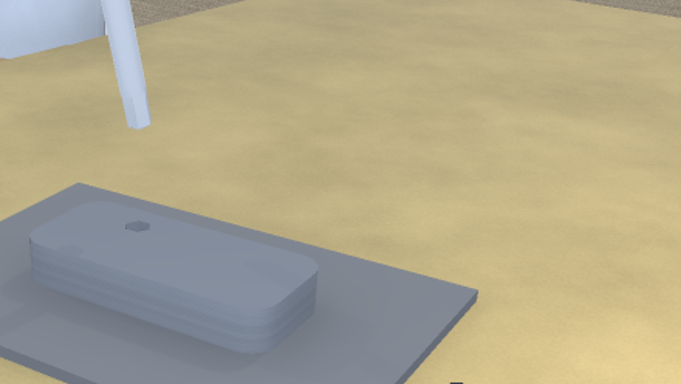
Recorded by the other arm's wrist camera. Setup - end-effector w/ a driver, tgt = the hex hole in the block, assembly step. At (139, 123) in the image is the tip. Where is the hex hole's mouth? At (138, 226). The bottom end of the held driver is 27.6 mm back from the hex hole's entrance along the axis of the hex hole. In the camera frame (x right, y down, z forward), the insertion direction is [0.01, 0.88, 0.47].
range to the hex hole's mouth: 28.5 cm

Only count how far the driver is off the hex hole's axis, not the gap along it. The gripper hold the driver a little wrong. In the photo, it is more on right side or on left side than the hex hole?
Right side

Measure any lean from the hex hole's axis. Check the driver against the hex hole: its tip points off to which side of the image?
Right

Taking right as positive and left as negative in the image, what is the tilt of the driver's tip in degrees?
10°
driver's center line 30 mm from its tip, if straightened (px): (139, 7)

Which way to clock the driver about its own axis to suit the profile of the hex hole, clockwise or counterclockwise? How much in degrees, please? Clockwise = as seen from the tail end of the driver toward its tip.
Can't tell exactly from this view: somewhere between 14° clockwise and 14° counterclockwise. A closer look or another angle would help.

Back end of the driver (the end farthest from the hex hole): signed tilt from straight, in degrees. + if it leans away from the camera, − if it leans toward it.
-13°

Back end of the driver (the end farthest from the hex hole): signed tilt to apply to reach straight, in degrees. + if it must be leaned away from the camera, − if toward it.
13°

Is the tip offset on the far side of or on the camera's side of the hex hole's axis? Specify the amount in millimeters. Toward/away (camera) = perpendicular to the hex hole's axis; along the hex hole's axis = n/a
far side, 4 mm

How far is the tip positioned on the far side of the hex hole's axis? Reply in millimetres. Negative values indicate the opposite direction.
4
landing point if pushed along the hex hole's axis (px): (140, 220)
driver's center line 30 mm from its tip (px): (118, 19)
